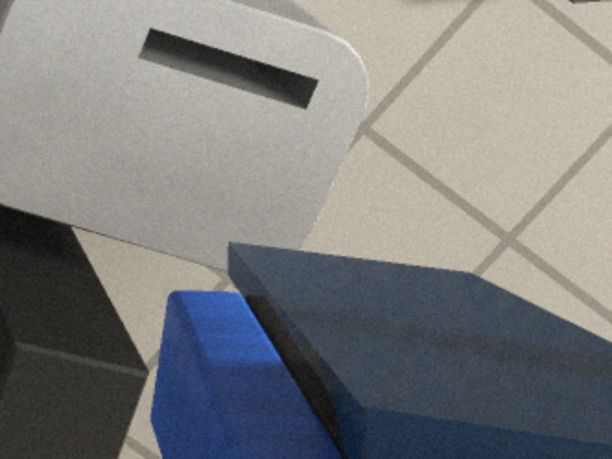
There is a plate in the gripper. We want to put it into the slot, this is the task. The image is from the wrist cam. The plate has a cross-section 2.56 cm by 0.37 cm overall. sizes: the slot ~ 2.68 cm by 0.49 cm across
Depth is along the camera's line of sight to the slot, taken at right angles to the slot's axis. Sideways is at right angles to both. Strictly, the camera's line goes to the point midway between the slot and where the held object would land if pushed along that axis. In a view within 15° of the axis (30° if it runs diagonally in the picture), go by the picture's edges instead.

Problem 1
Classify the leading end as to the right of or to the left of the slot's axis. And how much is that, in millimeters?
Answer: Left, 7.0 mm

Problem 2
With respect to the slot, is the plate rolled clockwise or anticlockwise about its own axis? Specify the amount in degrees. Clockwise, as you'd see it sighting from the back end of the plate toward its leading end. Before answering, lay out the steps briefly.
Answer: Across its leading end, its midline runs from (345, 289) to (345, 256)
Matched to the slot, that would run from (341, 288) to (350, 257)
So it's rolled about 15° anticlockwise
Answer: Anticlockwise, 15°

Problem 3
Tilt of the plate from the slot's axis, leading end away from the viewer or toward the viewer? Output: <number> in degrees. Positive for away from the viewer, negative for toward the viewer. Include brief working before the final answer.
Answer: If it were straight, the plate would be seen about 40° from end-on
It's seen about 11° from end-on
Its back end leans 40 - 11 = 29° toward the viewer, so its leading end points away from the viewer
Answer: 29

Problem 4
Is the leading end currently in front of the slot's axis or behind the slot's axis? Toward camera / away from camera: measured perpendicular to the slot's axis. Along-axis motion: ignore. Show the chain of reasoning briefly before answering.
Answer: Leading end at (345, 273), slot at (228, 69)
Gap along the axis ≈ 40.7 mm
Pushed straight in, it lands at (209, 119)
Its miss has a component of 25.4 px away from the viewer
Scale that way ≈ 6.31 px/mm
Offset = 25.4 / 6.31 = 4.0 mm
Answer: Behind
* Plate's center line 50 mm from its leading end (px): (455, 356)
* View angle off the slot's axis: 31°
